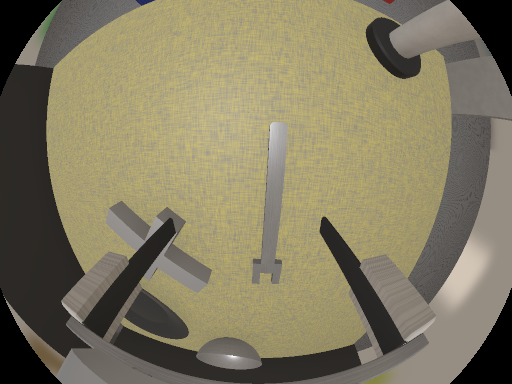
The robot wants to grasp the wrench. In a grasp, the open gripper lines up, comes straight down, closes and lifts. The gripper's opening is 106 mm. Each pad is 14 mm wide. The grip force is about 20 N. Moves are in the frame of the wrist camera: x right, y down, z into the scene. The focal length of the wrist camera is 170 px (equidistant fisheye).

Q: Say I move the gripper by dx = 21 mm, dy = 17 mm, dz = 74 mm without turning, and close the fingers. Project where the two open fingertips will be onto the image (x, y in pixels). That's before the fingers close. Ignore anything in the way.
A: [221, 228] and [313, 226]

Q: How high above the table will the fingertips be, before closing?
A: 3 mm

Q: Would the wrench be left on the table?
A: No.
